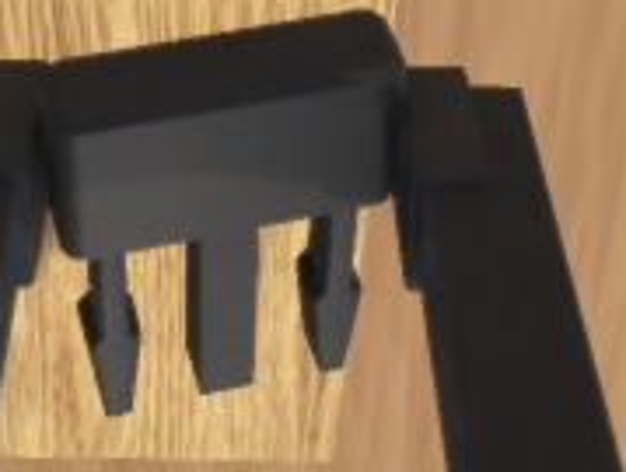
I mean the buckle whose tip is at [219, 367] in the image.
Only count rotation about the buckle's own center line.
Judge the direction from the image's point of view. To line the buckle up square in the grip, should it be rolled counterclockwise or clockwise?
clockwise
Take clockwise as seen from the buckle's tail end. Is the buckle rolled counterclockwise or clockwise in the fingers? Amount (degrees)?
counterclockwise, 15 deg
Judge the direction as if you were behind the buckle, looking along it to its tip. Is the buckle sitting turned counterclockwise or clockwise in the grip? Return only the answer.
counterclockwise
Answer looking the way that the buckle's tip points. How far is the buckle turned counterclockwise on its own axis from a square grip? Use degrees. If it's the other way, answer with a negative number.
15
